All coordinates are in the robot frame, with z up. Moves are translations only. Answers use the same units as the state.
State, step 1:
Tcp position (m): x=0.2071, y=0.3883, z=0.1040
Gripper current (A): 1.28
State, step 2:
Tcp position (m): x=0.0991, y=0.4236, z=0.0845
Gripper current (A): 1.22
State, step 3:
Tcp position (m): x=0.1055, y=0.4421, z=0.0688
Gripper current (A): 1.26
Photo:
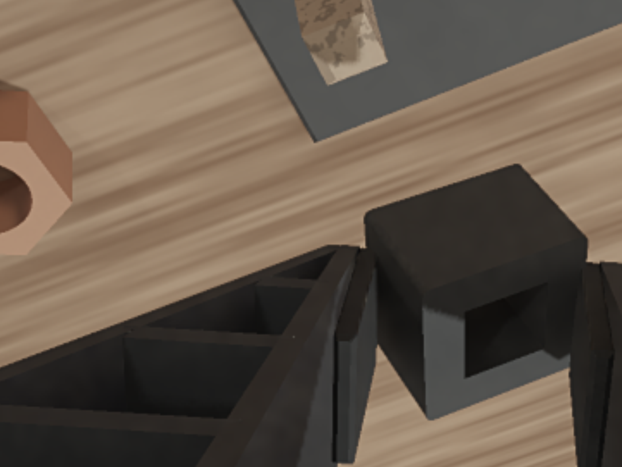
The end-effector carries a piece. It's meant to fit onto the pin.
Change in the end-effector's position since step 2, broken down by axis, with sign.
x=0.0064, y=0.0185, z=-0.0157
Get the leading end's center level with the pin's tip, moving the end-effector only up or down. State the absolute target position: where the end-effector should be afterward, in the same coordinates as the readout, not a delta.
x=0.1055, y=0.4421, z=0.0434
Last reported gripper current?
1.26 A
